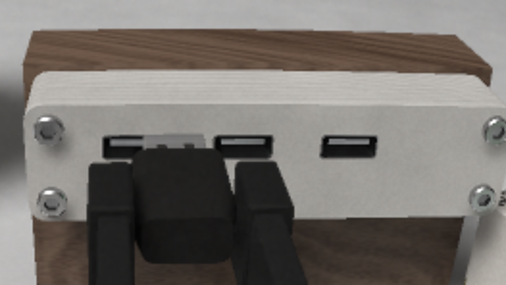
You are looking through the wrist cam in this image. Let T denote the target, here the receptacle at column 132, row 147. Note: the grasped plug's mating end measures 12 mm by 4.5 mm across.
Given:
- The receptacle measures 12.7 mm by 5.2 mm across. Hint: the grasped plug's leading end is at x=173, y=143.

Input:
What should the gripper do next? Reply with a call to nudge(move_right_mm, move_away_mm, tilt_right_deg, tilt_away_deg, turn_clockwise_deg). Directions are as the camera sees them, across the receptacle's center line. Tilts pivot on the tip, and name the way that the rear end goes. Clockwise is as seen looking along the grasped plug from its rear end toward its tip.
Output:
nudge(-8.6, 6.6, 0, 0, 0)
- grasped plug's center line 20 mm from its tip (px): x=180, y=191
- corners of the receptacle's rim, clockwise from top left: x=103, y=137, x=161, y=136, x=161, y=158, x=103, y=158
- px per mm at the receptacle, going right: 4.6
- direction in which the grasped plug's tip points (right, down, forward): [0.01, -0.48, 0.88]
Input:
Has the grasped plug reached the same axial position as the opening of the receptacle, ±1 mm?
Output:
no
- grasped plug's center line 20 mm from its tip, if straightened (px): x=180, y=191
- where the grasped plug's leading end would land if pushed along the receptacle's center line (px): x=169, y=116
